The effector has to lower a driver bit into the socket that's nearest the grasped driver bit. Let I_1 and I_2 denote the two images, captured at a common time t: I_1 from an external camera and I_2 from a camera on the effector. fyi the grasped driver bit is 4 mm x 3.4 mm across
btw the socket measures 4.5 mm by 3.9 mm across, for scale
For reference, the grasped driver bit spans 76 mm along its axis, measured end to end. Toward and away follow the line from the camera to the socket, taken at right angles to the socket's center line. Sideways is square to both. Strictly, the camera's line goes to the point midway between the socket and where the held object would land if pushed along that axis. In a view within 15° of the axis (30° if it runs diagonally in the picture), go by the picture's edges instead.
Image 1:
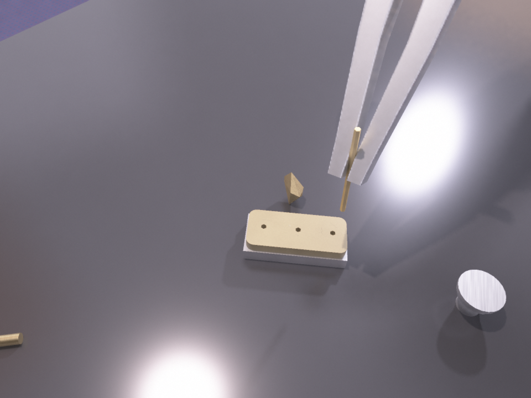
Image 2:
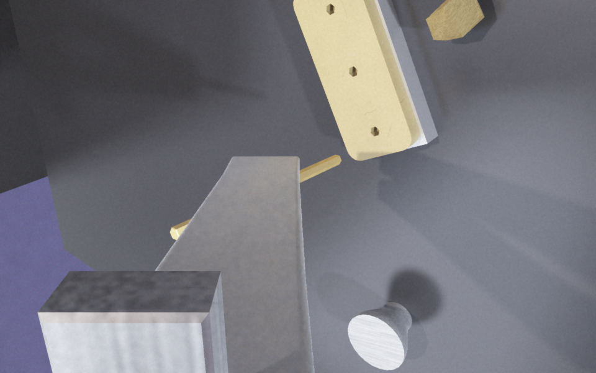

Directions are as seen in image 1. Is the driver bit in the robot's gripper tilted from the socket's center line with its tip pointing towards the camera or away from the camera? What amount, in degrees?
2.0° away

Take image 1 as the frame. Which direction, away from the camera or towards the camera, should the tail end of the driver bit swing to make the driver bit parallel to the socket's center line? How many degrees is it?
2.0° away

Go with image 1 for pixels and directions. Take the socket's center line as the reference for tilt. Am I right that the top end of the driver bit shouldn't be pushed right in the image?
No

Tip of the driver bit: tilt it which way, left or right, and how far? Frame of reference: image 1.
3.6° to the left

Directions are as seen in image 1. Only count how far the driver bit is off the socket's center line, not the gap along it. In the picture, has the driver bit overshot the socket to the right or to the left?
It has overshot to the right.

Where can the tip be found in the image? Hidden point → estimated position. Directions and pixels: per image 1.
x=342, y=209

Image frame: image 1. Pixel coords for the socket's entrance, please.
x=332, y=233

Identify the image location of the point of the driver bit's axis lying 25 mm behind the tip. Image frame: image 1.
x=346, y=187

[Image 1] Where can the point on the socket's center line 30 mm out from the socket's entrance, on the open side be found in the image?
x=339, y=208

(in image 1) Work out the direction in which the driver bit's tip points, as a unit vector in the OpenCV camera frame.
[0.03, 0.62, 0.78]

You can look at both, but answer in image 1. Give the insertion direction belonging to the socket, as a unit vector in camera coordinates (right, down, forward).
[-0.04, 0.63, 0.78]

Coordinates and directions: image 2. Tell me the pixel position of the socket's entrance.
x=374, y=131

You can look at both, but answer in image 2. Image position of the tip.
x=337, y=159

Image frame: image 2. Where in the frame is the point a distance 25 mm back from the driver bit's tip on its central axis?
x=295, y=178

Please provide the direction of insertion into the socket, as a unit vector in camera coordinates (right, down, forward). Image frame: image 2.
[0.59, -0.36, 0.72]

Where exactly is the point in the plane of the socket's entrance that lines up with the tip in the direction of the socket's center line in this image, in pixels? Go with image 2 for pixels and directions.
x=375, y=136

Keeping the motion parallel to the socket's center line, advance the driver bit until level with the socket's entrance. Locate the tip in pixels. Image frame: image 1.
x=335, y=233
